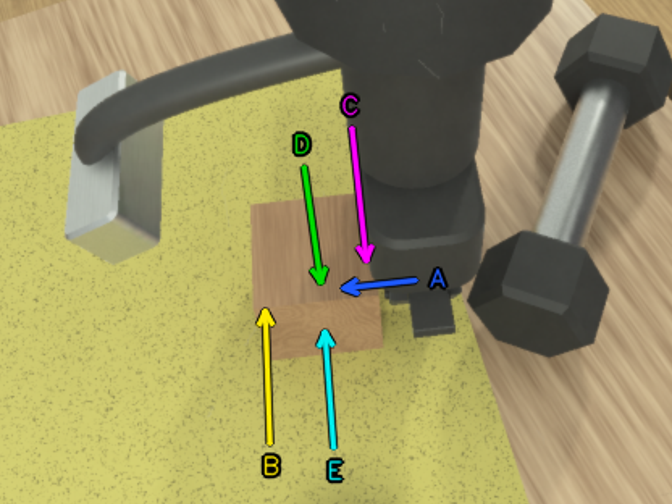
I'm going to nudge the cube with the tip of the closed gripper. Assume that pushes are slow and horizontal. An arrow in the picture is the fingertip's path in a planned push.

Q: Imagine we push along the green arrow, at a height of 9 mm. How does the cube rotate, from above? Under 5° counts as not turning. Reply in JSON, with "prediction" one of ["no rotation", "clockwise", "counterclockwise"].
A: {"prediction": "no rotation"}
